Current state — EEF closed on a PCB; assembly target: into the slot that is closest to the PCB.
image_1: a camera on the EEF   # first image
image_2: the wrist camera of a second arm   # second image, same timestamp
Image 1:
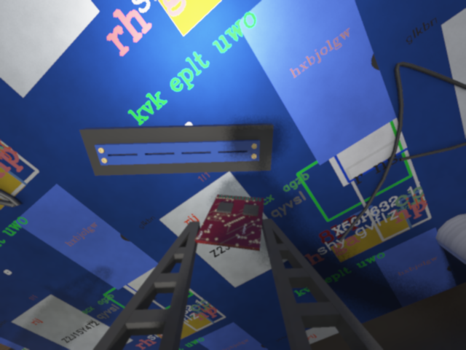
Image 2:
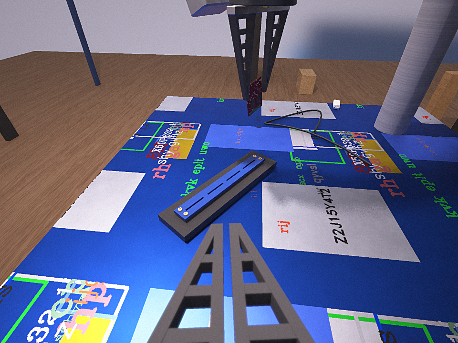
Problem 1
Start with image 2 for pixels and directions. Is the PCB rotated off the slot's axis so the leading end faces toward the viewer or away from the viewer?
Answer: away

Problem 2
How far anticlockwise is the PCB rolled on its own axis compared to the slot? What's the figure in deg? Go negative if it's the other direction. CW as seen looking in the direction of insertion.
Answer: 0

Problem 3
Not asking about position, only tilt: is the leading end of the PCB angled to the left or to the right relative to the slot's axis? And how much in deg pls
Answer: right, 7°

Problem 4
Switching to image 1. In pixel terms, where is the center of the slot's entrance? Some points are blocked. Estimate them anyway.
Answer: (232, 152)

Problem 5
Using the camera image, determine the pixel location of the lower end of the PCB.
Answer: (240, 197)

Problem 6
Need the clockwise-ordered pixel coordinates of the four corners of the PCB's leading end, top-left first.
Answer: (217, 194), (264, 197), (264, 200), (217, 196)

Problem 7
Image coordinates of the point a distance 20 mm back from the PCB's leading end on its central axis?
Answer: (234, 217)

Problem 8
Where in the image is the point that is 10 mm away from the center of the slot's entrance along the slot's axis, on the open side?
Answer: (233, 155)

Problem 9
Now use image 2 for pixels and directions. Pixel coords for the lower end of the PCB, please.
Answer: (255, 110)

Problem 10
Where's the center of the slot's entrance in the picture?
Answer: (249, 164)

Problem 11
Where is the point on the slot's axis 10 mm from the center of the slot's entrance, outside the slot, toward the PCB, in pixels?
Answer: (249, 158)

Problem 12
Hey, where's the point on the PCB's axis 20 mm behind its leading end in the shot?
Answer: (254, 96)

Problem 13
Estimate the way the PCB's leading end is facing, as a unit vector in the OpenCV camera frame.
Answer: [0.13, 0.67, 0.73]

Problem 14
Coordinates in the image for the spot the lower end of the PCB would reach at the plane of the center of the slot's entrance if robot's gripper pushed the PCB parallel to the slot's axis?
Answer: (251, 163)

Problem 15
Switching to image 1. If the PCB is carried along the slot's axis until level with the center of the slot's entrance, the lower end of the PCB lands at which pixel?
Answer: (235, 153)

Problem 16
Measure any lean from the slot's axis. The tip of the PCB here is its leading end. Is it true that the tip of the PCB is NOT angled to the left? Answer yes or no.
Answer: yes

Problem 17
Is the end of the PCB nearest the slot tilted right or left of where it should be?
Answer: right
